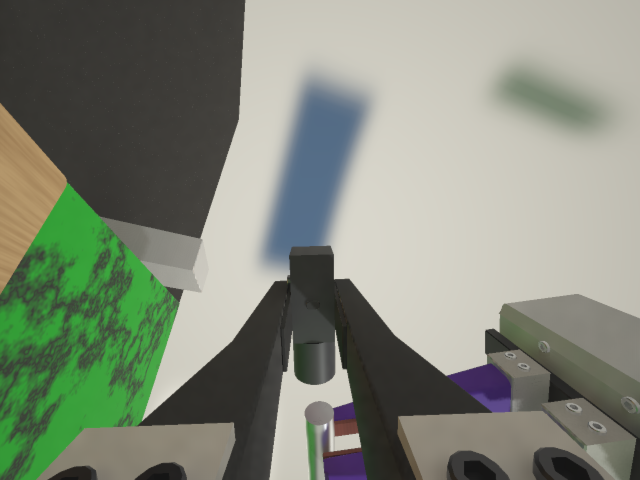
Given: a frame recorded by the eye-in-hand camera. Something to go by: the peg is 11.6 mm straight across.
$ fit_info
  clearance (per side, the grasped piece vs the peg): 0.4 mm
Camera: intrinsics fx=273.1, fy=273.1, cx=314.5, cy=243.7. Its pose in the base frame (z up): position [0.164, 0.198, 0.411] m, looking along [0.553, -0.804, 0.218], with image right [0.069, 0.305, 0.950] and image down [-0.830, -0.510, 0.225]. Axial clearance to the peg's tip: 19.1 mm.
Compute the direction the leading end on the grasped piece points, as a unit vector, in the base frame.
[-0.71, -0.65, 0.29]
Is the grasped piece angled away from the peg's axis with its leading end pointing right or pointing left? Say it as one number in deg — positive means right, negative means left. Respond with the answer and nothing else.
-1
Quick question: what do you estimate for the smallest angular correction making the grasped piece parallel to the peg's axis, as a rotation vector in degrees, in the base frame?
[-1, 1, 1]
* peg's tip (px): [319, 412]
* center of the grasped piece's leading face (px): [314, 371]
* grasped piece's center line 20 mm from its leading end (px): [313, 322]
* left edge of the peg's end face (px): [304, 413]
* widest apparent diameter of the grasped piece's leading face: 41 px
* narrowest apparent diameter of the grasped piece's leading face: 27 px
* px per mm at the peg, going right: 2.5
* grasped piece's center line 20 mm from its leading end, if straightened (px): [312, 322]
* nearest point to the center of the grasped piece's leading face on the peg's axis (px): [316, 370]
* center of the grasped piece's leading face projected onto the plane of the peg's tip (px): [317, 413]
